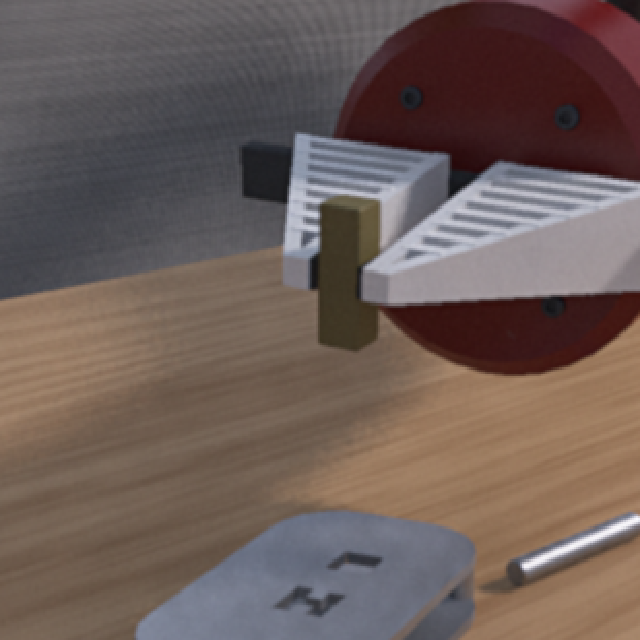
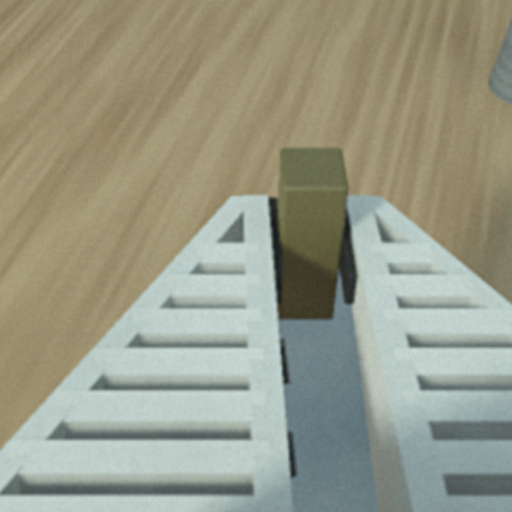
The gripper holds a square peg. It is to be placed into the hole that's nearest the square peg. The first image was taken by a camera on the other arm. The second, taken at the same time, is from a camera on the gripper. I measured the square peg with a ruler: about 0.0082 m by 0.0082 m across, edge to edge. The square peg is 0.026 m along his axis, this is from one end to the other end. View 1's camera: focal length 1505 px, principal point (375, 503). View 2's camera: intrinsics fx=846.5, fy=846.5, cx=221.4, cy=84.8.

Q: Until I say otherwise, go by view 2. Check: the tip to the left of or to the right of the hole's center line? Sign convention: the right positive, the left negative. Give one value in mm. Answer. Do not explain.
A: -0.2
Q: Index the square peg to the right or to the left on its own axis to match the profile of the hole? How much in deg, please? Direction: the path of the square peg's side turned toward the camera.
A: 3° right
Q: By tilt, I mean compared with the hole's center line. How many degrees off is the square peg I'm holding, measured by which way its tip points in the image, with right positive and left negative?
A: 5°
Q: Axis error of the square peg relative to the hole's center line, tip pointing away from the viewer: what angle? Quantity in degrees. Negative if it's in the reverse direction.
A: -2
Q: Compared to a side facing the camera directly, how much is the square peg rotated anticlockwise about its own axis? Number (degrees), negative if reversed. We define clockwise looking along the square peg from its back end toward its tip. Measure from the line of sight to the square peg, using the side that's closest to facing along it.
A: 8
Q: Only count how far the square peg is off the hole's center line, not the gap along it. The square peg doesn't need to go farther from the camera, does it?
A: No, it doesn't.
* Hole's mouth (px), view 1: (355, 563)
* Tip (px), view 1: (348, 342)
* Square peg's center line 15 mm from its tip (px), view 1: (349, 260)
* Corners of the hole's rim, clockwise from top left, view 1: (325, 567), (345, 551), (384, 558), (365, 575)
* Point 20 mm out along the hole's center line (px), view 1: (353, 463)
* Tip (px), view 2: (302, 298)
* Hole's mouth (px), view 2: (271, 454)
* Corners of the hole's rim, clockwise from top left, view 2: (246, 431), (292, 431), (298, 477), (249, 477)
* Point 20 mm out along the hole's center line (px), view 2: (284, 392)
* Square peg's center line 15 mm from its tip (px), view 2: (308, 225)
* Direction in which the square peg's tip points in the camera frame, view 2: [0.00, 0.81, 0.58]
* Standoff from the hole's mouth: 43.4 mm
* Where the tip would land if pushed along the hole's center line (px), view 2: (271, 449)
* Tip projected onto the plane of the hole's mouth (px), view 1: (353, 564)
